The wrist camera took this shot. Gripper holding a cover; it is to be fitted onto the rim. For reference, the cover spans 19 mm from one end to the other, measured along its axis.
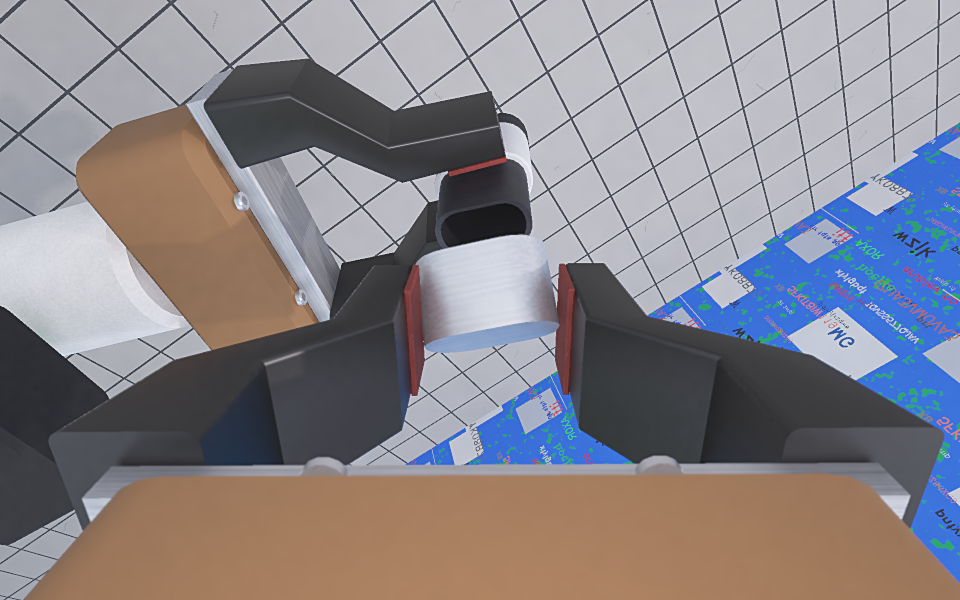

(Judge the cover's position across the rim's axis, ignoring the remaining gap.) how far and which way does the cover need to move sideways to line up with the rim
1 mm right
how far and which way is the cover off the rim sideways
1 mm left
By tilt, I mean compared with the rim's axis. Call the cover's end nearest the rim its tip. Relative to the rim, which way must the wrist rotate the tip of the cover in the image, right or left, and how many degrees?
Right, 8.6 degrees
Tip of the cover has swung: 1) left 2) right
1
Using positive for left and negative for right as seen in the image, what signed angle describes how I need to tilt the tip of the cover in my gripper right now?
-8.6°
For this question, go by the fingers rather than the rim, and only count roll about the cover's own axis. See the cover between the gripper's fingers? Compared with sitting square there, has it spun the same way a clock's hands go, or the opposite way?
It has spun the opposite way to a clock's hands, by 11.0°.
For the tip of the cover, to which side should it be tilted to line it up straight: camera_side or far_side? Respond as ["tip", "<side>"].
["tip", "far_side"]
